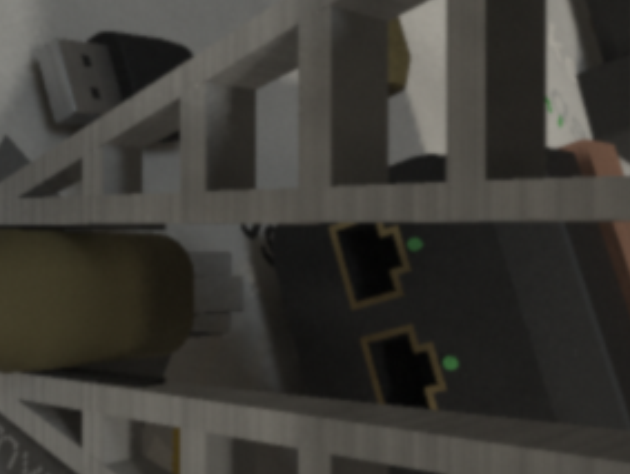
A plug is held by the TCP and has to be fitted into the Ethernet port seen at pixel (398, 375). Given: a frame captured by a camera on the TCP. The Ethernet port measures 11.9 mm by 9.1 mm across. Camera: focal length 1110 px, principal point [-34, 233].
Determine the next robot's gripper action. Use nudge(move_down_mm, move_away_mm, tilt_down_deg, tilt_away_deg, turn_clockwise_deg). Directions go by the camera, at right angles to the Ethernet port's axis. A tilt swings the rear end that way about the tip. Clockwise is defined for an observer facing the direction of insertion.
nudge(14.4, -11.5, -1, 4, -18)

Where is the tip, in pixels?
[210, 291]

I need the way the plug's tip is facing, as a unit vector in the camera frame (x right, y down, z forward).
[0.69, 0.01, 0.72]

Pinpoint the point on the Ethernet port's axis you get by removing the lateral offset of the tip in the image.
[291, 389]

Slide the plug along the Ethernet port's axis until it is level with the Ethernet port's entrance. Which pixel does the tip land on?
[320, 289]
